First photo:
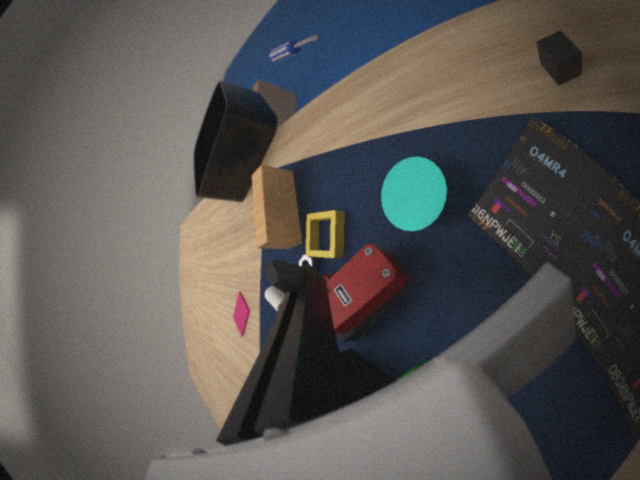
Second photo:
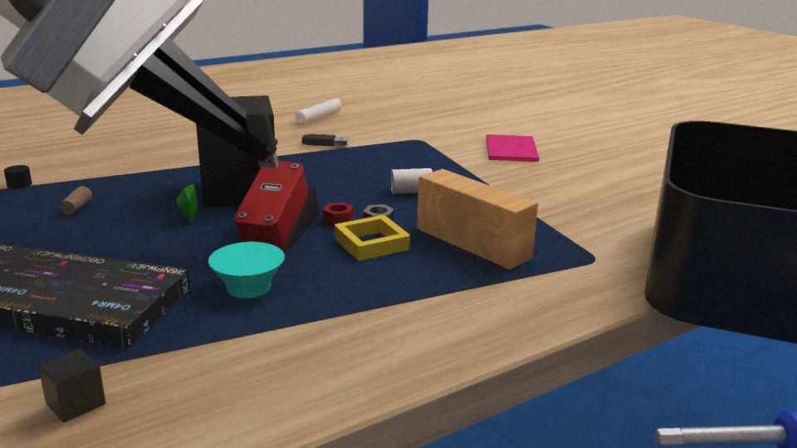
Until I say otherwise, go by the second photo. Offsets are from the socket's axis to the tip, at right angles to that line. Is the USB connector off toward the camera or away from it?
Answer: toward
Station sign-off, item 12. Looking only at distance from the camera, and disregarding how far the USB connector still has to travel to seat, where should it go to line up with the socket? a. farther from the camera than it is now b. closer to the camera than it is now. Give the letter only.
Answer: a
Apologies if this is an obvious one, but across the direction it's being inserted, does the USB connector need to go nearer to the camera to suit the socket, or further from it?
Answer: further
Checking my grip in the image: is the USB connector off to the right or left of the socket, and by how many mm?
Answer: Right, 2.0 mm
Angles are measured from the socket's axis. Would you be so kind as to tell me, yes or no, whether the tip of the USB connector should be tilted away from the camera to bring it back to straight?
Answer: Yes
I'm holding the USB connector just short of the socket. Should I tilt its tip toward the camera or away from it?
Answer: Away from the camera.
